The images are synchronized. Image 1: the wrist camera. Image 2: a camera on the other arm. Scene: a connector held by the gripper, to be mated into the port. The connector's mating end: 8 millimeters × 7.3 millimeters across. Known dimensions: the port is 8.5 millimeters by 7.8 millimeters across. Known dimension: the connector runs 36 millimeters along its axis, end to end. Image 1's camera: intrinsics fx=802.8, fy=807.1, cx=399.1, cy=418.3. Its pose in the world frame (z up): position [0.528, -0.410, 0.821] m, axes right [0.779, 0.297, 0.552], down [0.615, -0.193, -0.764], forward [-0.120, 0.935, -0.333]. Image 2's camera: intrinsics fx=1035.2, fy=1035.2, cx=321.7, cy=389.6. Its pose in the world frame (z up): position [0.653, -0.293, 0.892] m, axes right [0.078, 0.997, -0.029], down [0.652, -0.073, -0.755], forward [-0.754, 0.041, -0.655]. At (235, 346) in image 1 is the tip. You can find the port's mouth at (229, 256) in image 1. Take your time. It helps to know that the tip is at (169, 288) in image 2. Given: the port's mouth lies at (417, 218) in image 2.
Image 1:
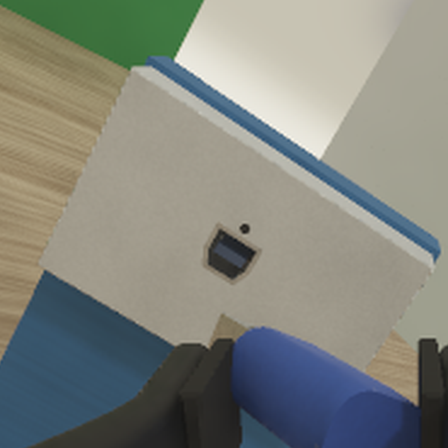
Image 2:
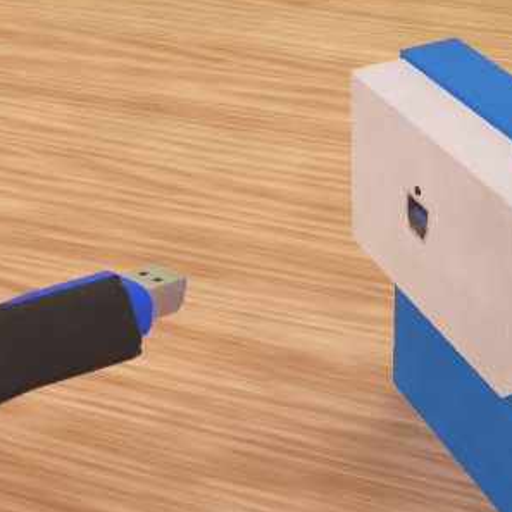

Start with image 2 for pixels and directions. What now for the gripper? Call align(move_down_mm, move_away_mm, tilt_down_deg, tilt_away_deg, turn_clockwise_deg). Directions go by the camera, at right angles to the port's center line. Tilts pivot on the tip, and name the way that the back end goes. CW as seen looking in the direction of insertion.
align(0.0, 12.5, -2, 34, 4)
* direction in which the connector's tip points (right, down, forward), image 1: [-0.56, -0.34, 0.75]
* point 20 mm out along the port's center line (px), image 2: (334, 241)
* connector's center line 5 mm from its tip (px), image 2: (151, 294)
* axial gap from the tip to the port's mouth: 59.2 mm
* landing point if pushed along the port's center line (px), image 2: (442, 210)
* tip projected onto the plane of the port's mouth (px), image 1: (290, 254)
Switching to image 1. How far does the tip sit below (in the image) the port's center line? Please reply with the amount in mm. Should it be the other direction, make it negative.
-0.5
